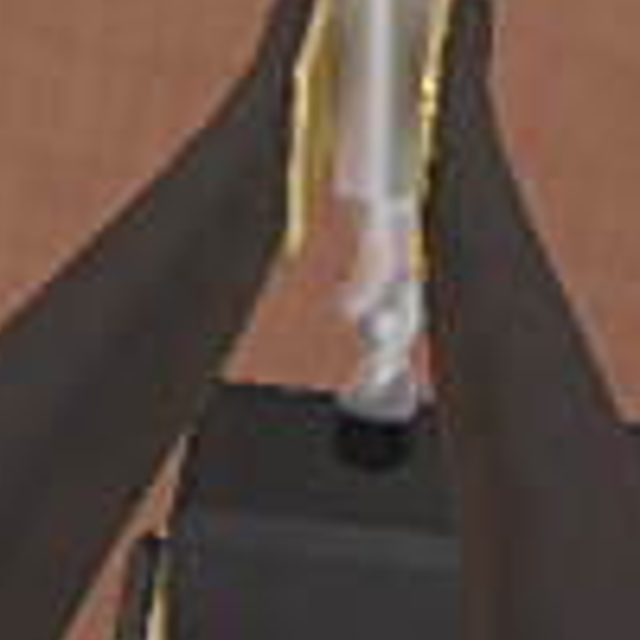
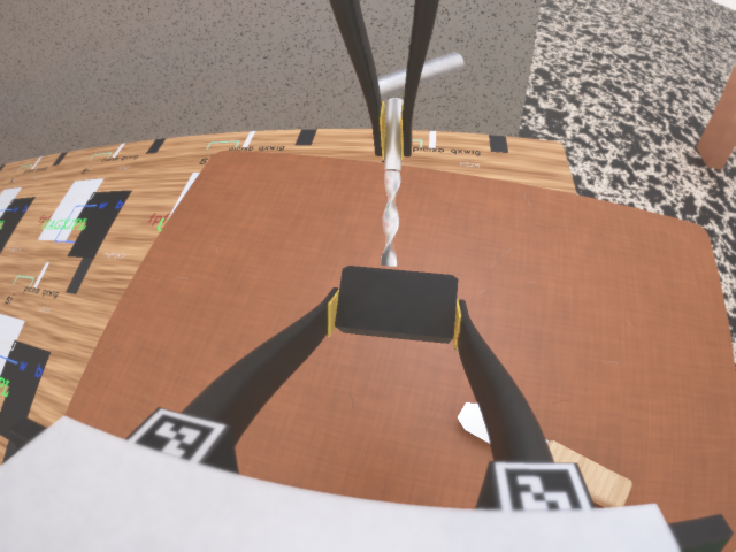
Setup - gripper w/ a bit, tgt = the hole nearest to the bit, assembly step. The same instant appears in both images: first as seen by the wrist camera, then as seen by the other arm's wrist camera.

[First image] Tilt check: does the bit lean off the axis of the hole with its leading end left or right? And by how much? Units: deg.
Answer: Right, 2°
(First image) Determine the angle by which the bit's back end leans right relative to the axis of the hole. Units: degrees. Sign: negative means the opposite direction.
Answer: -2
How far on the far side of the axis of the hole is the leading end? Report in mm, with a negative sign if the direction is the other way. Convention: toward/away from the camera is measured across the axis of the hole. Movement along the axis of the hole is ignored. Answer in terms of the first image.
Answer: +0.4
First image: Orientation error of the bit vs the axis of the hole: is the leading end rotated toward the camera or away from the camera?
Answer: Away
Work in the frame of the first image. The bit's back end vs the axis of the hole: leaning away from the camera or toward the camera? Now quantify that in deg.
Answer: Toward, 20°
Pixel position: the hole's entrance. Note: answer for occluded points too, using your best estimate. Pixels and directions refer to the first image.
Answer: (371, 441)
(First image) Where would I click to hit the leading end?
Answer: (375, 403)
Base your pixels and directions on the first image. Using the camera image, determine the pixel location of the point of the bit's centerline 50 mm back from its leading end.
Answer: (380, 95)
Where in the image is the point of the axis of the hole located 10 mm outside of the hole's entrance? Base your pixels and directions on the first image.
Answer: (379, 362)
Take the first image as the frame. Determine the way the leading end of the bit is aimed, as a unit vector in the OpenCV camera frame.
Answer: [0.04, 0.64, 0.77]
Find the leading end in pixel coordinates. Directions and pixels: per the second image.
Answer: (388, 265)
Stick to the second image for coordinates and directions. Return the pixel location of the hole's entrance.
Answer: (387, 275)
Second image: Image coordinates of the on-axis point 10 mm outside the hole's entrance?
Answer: (389, 253)
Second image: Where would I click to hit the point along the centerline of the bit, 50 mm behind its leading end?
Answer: (393, 149)
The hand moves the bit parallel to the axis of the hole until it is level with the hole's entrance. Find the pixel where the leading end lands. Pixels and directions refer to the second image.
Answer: (387, 276)
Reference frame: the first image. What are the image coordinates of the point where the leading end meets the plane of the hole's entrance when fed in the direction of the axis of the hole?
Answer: (371, 438)
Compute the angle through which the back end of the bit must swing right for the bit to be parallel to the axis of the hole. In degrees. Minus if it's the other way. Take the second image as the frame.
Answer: +4
